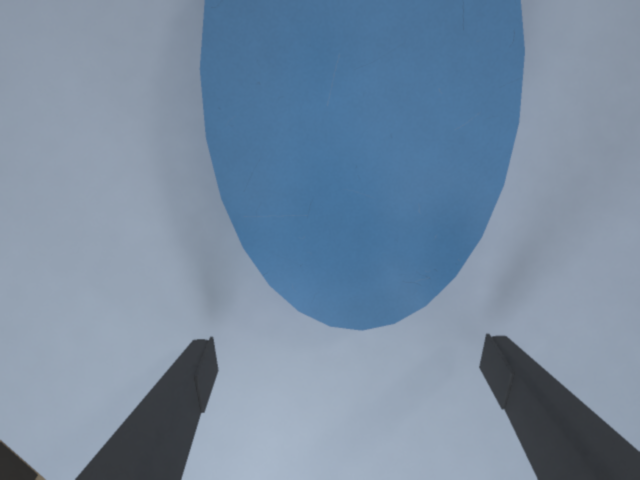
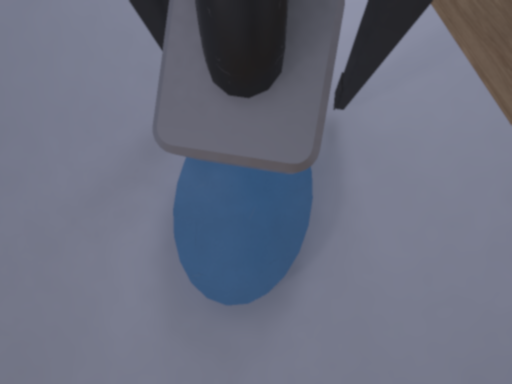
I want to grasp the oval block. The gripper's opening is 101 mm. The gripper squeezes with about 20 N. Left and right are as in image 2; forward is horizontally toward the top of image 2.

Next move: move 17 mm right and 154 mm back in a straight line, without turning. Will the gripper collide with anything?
Yes.
